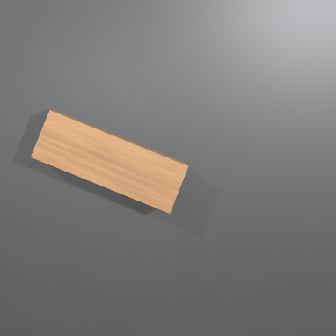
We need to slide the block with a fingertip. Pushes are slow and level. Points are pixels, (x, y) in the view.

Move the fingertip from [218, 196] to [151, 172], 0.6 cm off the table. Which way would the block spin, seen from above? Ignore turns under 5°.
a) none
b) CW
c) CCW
a

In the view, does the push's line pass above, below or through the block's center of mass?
Through it

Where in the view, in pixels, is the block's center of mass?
[108, 159]
